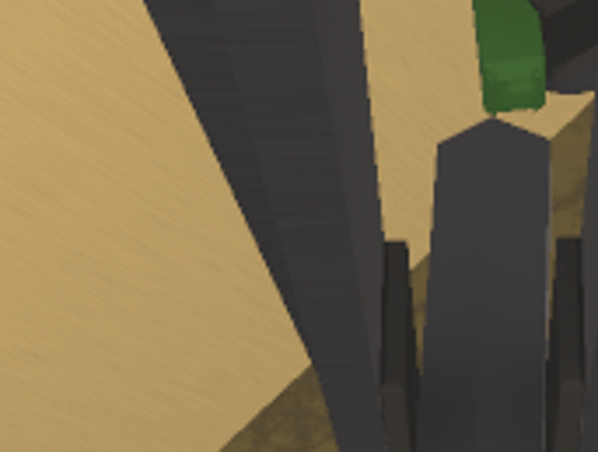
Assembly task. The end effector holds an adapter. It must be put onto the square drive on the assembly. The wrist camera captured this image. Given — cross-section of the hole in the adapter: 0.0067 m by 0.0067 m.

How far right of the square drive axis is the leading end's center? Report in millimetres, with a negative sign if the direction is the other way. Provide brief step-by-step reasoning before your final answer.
Leading end at (495, 163), square drive at (515, 94)
Gap along the axis ≈ 6.0 mm
Pushed straight on, it lands at (490, 121)
Its miss has a component of 27.4 px left
Scale that way ≈ 9.84 px/mm
Offset = 27.4 / 9.84 = 2.8 mm
So: -2.8
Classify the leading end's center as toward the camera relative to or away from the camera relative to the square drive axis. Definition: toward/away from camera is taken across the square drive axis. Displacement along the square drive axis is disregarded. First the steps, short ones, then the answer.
Leading end at (495, 163), square drive at (515, 94)
Gap along the axis ≈ 6.0 mm
Pushed straight on, it lands at (490, 121)
Its miss has a component of 22.1 px away from the camera
Scale that way ≈ 7.86 px/mm
Offset = 22.1 / 7.86 = 2.8 mm
So: away
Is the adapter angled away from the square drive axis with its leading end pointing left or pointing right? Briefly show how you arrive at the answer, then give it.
Leading end at (495, 163)
30 mm back along its center line: (483, 414)
If it were straight, that would be at (522, 402)
The difference has a component of 40.6 px left
At about 10.93 px/mm, that's 40.6 / 10.93 = 3.7 mm
Its back end leans asin(3.7 / 30) = 7° that way, so its leading end points right
So: right
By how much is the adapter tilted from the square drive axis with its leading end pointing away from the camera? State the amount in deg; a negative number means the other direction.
-2
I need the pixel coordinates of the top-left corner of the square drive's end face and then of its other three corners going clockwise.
(488, 76), (540, 70), (540, 112), (490, 118)
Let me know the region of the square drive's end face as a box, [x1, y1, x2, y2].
[488, 70, 540, 118]
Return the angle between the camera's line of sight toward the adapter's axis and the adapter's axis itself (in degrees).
47°
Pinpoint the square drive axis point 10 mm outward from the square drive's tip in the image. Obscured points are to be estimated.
(524, 166)
